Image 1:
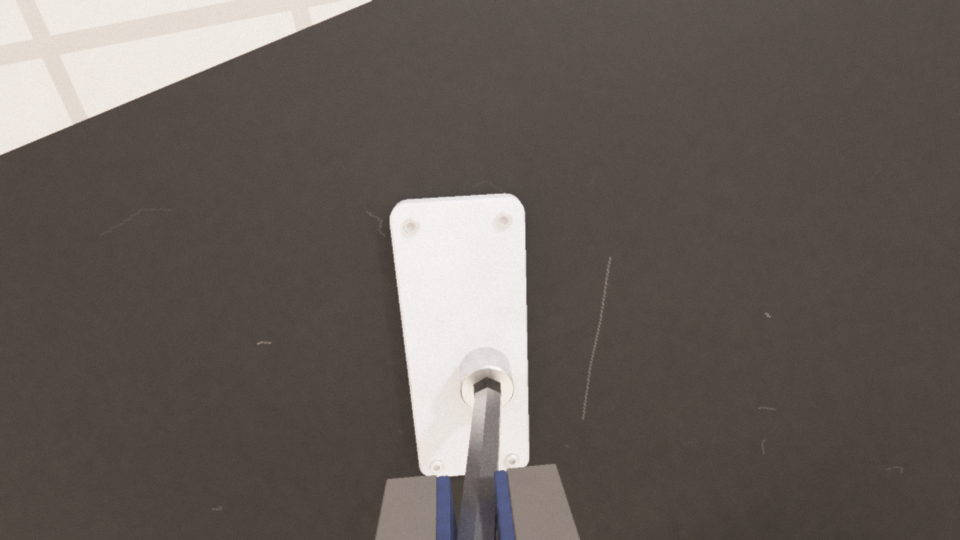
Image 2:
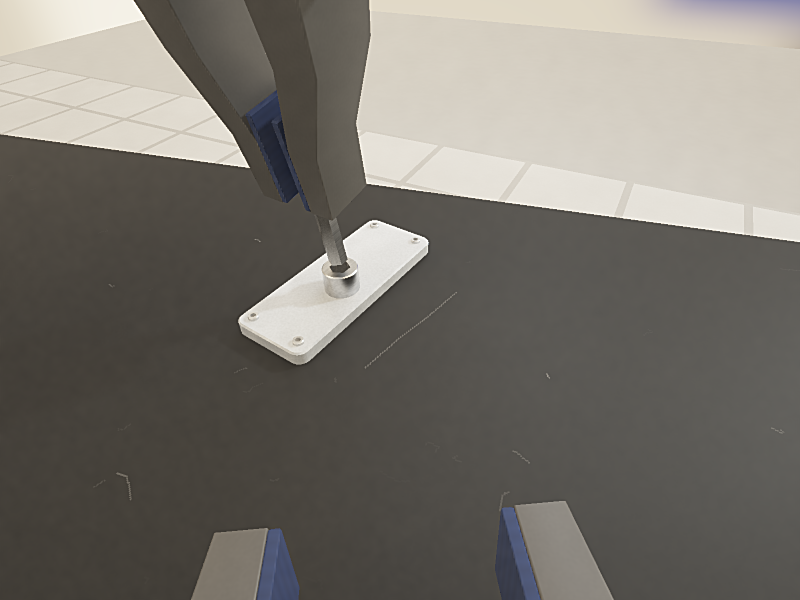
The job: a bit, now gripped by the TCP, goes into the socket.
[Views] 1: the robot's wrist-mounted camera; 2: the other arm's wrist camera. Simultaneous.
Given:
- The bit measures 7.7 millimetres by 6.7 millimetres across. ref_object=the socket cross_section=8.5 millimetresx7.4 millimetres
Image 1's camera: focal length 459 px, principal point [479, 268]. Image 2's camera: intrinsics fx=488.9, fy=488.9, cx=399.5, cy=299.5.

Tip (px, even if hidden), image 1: [488, 398]
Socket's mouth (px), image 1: [487, 390]
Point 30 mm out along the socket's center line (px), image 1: [497, 476]
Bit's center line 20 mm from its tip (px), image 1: [483, 457]
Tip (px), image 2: [338, 261]
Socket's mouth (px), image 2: [339, 266]
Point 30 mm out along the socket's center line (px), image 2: [331, 199]
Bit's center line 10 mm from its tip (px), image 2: [332, 239]
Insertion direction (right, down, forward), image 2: [0.02, 0.75, 0.66]
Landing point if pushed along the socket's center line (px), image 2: [339, 267]
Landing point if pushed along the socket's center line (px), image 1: [487, 391]
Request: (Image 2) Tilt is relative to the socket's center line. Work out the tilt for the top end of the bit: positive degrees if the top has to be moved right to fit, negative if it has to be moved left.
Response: +8°
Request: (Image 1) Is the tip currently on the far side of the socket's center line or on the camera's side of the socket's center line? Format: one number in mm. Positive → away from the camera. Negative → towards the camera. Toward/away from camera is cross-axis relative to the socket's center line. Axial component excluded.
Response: +0.3
